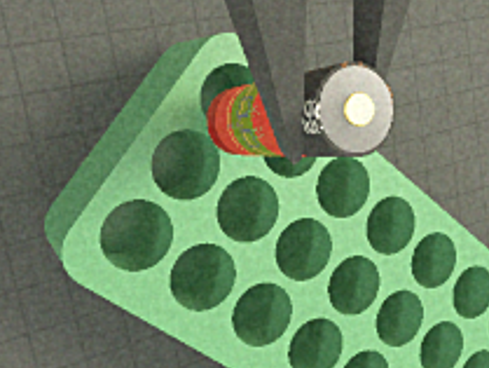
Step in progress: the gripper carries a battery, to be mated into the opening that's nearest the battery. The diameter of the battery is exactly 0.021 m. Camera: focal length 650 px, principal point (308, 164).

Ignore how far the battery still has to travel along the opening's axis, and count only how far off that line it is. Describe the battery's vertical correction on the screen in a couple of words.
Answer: Move it up

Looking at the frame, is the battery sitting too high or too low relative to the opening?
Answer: Too low

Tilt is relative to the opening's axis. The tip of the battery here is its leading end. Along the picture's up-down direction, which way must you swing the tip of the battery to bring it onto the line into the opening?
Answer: Upward

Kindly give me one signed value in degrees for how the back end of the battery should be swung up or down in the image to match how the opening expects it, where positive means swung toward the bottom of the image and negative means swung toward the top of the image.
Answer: +5°

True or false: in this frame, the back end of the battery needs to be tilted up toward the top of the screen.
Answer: False
